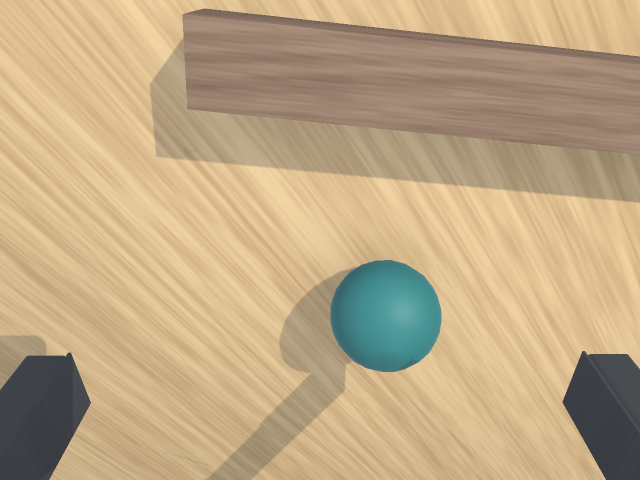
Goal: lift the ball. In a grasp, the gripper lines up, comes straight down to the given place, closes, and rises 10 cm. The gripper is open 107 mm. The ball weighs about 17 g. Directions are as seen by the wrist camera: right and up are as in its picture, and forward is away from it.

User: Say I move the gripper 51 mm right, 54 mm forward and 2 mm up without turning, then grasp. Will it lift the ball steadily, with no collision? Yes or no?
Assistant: Yes

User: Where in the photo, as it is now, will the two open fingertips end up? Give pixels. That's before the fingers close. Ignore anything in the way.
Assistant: (315, 323) and (630, 322)

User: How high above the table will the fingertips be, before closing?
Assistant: 21 mm

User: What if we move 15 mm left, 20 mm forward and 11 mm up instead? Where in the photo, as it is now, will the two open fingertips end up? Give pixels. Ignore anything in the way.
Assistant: (68, 313) and (472, 312)

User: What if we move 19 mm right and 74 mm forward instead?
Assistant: (233, 318) and (511, 317)
